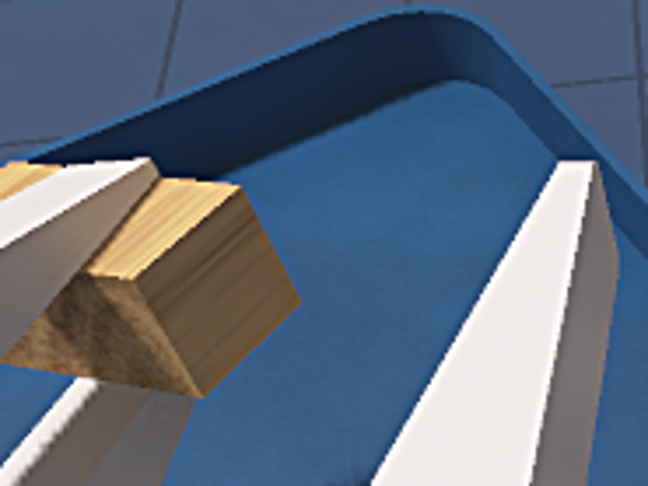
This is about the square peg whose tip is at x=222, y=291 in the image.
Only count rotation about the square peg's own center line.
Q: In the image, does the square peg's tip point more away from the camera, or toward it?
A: Toward
